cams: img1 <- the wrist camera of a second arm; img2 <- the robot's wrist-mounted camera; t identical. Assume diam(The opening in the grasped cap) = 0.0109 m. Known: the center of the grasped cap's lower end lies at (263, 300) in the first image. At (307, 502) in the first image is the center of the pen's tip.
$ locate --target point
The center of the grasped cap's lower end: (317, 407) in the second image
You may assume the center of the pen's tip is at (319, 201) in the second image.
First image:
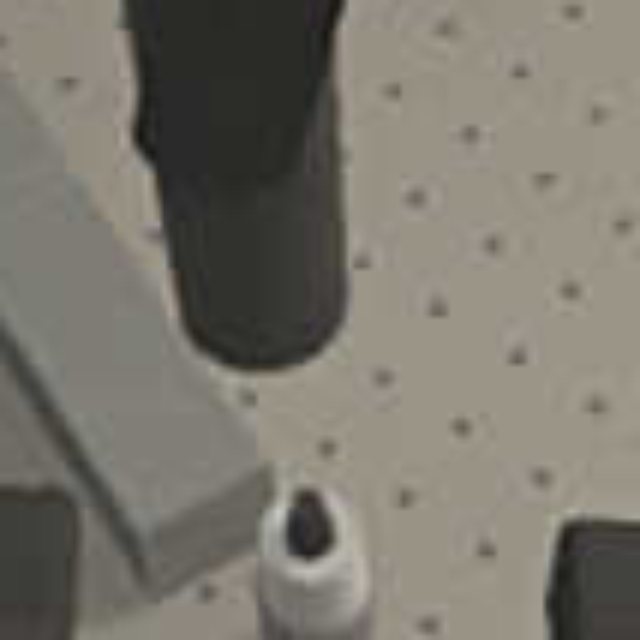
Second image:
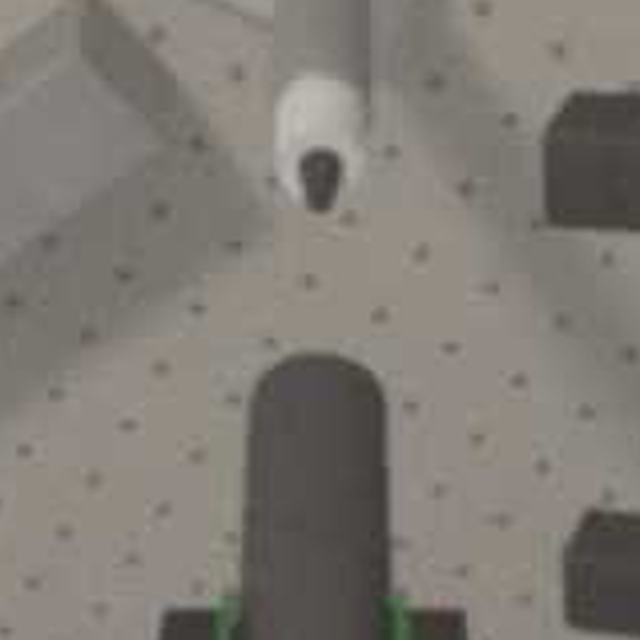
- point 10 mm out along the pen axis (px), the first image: (302, 449)
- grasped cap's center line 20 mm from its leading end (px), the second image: (316, 546)
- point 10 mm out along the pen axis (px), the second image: (319, 253)
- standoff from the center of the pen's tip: 33.3 mm
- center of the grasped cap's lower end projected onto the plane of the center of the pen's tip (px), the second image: (319, 218)
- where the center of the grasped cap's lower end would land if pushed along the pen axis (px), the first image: (284, 500)
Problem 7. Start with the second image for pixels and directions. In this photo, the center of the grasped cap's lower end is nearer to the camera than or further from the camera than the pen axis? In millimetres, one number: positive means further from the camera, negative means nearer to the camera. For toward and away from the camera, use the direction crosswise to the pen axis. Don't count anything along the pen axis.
+2.0
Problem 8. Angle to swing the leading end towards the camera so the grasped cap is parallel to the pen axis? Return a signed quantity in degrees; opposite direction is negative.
0
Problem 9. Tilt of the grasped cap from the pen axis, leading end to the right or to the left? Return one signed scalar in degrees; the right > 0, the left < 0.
0
